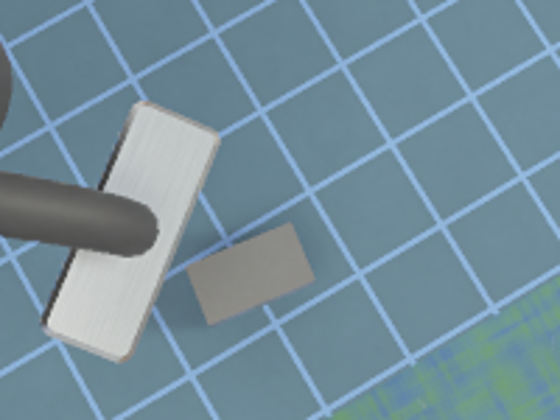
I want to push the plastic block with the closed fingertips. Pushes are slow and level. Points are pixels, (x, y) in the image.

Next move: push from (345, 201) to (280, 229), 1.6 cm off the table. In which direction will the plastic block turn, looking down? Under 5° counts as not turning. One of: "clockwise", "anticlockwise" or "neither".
anticlockwise
